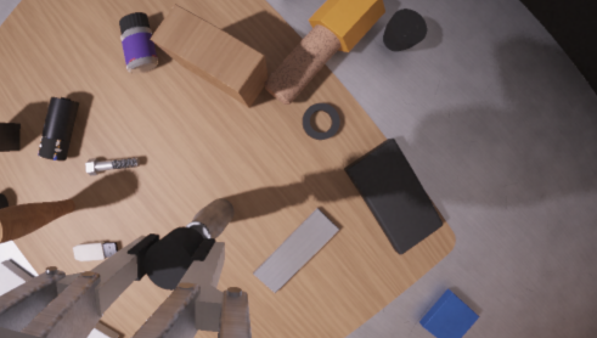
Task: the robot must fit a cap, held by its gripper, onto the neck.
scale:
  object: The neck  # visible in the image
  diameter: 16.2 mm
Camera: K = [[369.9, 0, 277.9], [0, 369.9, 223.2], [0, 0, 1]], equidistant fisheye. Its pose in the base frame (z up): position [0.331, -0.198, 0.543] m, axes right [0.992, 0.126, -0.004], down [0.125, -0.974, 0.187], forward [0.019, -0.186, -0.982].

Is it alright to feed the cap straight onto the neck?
Yes. It's lined up and straight, so push it straight on.
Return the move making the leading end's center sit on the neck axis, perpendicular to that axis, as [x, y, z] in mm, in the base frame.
[0.0, 0.4, 0.0]
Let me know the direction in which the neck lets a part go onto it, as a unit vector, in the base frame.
[0.00, 0.00, -1.00]
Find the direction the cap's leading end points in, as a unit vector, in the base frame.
[0.00, 0.01, -1.00]
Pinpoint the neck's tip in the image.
(196, 235)
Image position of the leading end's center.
(185, 247)
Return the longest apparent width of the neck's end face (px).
29
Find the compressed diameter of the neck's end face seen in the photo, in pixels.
27
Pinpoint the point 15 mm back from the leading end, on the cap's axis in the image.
(177, 256)
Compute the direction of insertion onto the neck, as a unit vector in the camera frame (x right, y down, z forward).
[0.00, -0.19, 0.98]
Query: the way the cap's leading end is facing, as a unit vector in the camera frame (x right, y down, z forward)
[0.01, -0.19, 0.98]
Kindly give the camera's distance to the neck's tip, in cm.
20.7 cm
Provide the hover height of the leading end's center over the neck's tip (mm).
25
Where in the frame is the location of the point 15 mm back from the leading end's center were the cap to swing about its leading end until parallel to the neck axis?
(177, 256)
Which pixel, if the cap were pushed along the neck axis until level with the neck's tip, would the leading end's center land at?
(196, 236)
